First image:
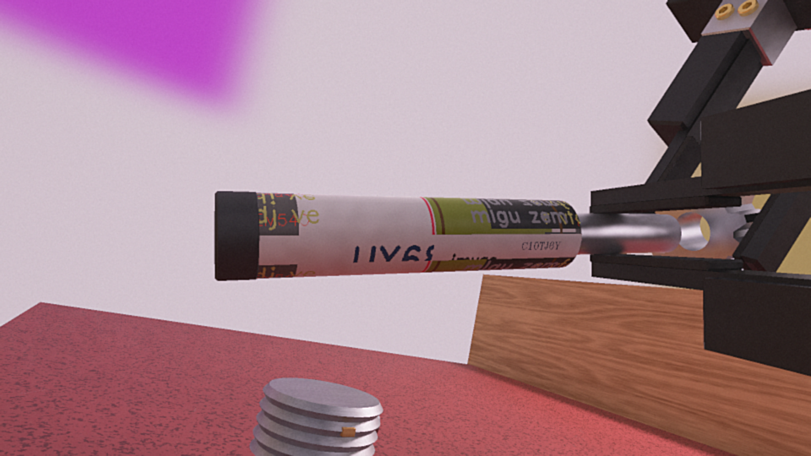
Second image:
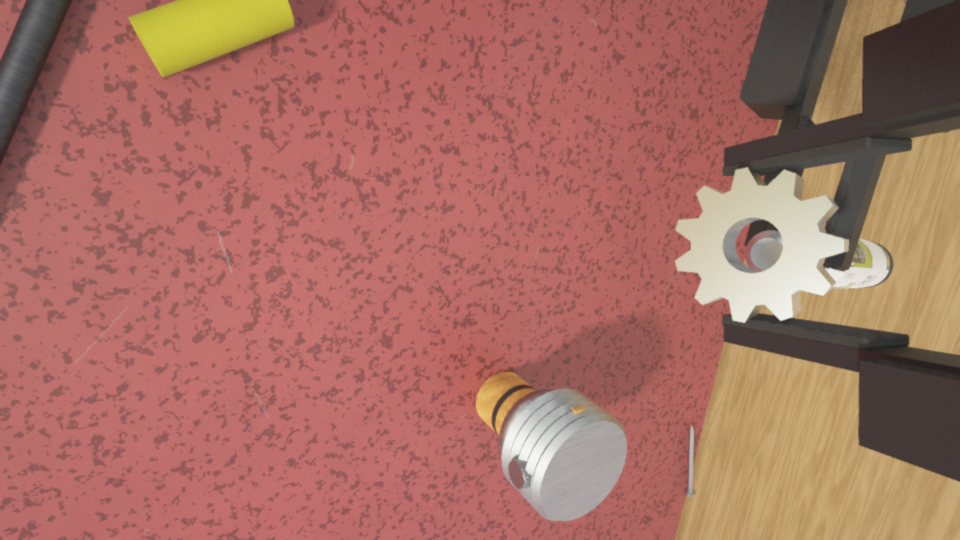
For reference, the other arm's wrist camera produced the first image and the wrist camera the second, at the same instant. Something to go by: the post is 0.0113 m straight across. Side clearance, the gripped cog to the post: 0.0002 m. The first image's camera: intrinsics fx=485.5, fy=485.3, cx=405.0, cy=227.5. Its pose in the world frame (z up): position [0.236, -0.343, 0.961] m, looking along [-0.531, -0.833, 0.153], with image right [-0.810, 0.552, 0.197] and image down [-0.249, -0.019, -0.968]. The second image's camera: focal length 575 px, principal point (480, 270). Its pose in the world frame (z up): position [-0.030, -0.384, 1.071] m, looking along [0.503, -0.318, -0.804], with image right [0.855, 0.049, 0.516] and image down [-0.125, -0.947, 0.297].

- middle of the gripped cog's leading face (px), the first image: (691, 231)
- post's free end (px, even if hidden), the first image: (669, 233)
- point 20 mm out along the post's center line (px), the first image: (716, 233)
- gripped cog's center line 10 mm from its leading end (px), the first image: (714, 227)
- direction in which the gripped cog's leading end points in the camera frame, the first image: [-0.92, 0.12, -0.38]
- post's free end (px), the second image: (767, 253)
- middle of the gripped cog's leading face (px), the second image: (763, 245)
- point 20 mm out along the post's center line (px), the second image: (737, 250)
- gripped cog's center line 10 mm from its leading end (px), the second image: (753, 245)
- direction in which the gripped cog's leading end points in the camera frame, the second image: [0.59, -0.04, 0.80]
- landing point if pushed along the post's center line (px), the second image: (772, 246)
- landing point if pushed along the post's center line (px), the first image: (674, 231)
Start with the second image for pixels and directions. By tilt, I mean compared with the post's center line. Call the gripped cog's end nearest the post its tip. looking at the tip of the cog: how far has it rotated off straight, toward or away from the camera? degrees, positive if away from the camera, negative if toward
+7°
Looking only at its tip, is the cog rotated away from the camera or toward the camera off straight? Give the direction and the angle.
Away from the camera, 7°
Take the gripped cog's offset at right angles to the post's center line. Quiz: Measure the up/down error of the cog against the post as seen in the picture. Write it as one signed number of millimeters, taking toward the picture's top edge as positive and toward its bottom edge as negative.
+1.8 mm
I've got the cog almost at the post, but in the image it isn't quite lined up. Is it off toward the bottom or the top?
top
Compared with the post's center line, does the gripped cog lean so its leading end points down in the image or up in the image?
up
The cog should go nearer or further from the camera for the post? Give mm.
Further, 0.8 mm.
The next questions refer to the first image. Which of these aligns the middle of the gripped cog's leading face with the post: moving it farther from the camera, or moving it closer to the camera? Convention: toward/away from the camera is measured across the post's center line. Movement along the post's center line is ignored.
farther
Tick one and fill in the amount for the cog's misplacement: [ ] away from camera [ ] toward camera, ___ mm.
Toward camera, 1.9 mm
